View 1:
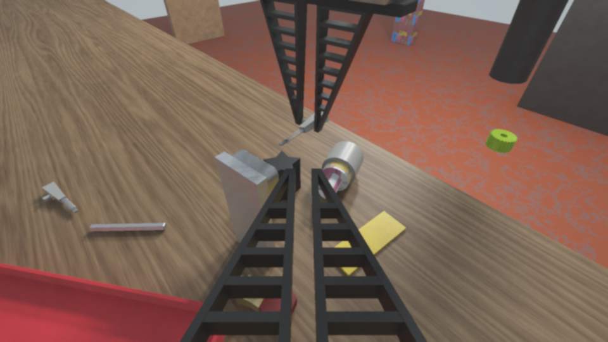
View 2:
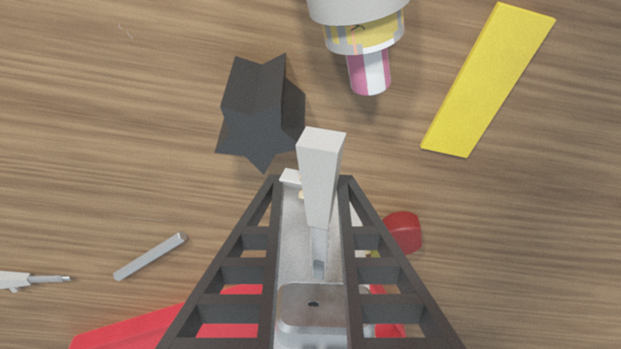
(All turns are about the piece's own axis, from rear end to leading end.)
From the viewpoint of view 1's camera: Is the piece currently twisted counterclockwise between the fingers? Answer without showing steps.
Yes

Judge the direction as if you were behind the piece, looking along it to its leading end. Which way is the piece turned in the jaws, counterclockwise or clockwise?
Clockwise
